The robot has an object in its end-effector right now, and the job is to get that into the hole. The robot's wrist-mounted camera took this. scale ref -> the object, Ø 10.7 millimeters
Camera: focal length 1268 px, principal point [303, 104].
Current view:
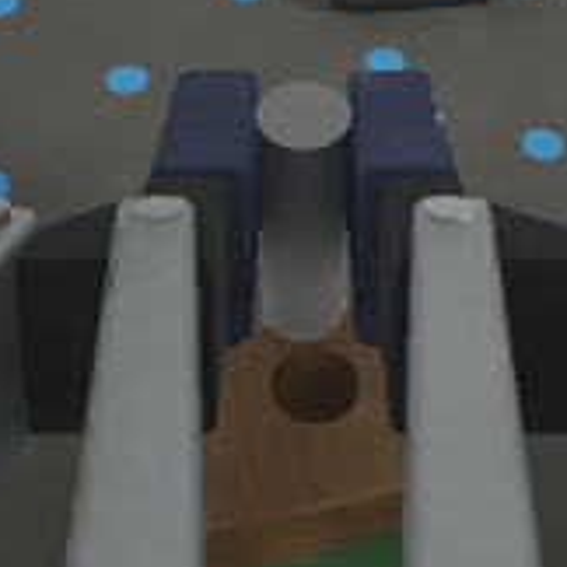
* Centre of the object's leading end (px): [303, 308]
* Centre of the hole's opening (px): [315, 384]
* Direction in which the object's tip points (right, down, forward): [0.00, 0.71, 0.71]
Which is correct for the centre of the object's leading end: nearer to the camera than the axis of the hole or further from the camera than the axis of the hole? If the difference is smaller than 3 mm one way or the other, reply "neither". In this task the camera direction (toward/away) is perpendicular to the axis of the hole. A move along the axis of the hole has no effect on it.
Further
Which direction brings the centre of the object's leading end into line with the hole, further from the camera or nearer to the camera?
Nearer
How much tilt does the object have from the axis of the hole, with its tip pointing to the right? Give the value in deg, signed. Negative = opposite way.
1
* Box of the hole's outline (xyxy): [271, 347, 360, 423]
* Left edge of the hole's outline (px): [271, 382]
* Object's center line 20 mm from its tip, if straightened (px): [307, 209]
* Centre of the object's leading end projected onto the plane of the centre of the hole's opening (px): [303, 317]
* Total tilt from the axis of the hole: 1 degree
